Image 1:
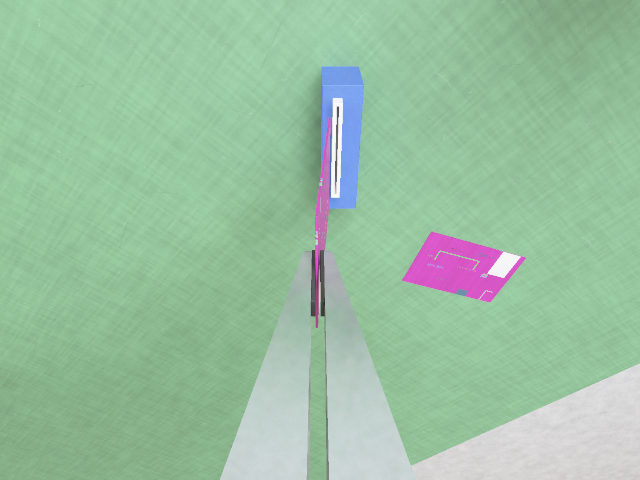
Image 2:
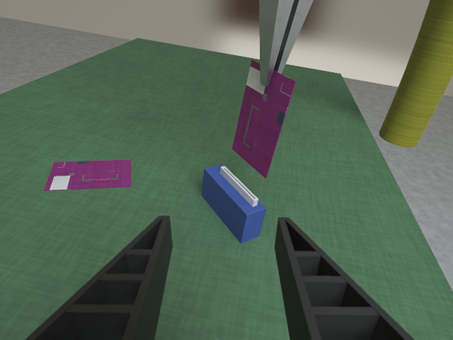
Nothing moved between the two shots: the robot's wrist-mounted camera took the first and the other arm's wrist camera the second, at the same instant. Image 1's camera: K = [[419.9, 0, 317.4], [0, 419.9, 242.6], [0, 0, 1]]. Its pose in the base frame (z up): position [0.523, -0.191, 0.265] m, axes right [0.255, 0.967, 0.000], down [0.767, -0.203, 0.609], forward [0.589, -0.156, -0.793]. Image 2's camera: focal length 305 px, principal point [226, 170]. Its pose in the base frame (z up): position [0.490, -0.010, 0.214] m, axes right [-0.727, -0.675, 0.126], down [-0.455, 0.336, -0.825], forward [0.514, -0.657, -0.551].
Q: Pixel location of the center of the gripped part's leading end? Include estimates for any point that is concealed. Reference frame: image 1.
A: [328, 167]

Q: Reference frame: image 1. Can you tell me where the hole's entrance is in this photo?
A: [336, 154]

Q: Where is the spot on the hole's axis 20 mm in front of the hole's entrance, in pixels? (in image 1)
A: [337, 170]

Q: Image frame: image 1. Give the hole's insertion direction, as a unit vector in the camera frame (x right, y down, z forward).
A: [0.00, -0.61, 0.79]

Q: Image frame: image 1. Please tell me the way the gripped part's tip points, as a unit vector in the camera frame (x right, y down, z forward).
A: [0.07, -0.61, 0.79]

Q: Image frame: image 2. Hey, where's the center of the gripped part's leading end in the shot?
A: [248, 163]

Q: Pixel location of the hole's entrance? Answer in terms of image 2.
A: [238, 181]

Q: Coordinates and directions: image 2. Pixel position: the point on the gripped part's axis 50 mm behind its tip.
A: [261, 112]

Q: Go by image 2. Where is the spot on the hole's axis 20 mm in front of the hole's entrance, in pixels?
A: [241, 164]

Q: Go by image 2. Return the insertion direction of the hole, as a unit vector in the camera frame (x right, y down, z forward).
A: [-0.13, 0.82, 0.55]

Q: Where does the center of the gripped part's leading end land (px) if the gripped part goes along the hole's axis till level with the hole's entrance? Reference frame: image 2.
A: [244, 182]

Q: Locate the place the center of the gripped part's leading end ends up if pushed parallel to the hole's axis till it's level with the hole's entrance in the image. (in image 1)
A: [327, 149]

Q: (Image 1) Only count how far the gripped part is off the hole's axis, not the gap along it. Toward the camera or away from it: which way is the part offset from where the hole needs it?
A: Toward

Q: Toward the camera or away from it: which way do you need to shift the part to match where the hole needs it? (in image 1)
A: Away

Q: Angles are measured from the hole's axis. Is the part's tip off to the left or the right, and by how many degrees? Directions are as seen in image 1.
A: The right, 4°

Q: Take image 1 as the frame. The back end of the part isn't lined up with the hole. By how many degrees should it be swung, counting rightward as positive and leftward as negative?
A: +4°

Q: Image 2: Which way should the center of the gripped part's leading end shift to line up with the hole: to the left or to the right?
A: Left

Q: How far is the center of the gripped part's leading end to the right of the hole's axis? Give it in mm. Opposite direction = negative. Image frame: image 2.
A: 6

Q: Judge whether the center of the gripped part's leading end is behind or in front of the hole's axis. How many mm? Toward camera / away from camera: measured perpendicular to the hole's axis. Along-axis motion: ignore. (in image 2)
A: Behind, 1 mm
